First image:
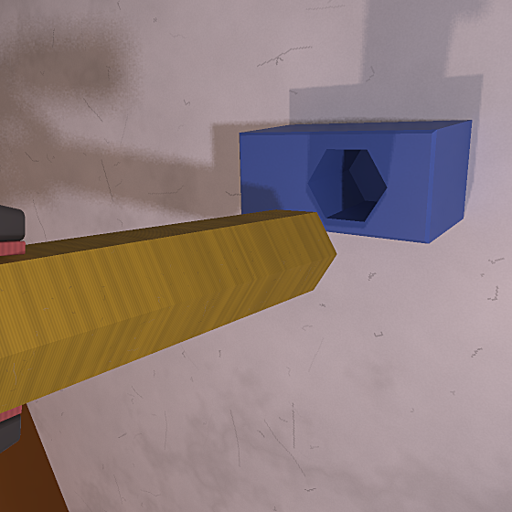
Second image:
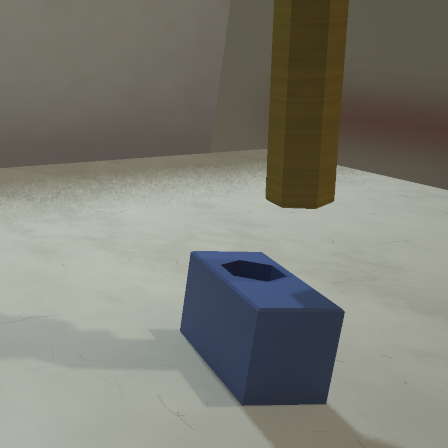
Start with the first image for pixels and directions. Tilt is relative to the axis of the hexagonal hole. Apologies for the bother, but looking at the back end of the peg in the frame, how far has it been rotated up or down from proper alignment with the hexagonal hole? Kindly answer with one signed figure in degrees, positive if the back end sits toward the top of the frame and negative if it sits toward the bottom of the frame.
+6°

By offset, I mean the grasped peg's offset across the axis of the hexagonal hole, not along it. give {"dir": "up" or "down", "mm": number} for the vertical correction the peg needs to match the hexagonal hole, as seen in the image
{"dir": "up", "mm": 13.6}

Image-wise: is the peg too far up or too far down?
Too far down

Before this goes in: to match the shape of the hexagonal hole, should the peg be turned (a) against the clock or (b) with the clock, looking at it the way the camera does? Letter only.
b

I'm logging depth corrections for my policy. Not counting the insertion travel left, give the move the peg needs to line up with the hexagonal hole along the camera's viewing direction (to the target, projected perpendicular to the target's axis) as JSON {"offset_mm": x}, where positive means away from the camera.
{"offset_mm": -8.6}

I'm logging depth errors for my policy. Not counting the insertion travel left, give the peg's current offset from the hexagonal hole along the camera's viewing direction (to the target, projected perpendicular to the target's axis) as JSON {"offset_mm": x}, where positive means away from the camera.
{"offset_mm": 8.6}

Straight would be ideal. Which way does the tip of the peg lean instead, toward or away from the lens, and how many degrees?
Away from the lens, 3°
